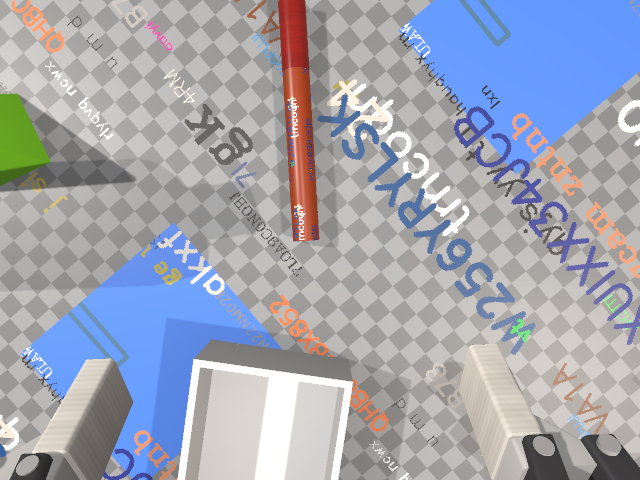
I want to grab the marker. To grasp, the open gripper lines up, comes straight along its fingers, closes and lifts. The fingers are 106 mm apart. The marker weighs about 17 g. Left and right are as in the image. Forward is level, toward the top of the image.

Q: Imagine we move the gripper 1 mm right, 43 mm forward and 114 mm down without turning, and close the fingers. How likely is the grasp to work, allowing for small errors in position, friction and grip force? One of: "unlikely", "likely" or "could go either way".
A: could go either way

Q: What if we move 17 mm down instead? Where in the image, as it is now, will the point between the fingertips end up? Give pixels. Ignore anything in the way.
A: (297, 356)

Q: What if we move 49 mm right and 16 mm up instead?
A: (469, 396)

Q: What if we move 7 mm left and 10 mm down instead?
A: (275, 363)

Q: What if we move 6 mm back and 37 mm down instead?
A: (299, 355)

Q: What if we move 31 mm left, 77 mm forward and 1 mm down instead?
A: (193, 126)

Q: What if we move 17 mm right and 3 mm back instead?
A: (347, 383)
